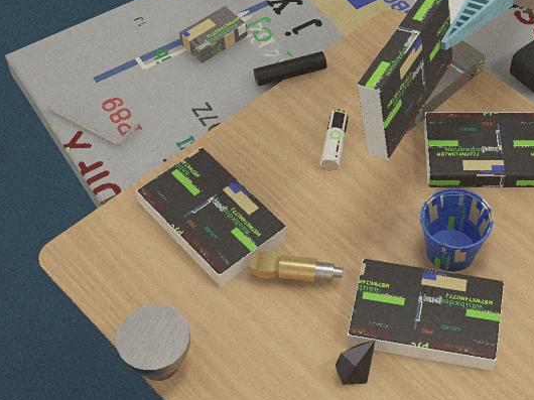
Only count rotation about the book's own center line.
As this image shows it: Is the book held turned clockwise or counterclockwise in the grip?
Counterclockwise

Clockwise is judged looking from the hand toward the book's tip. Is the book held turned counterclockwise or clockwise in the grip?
Clockwise
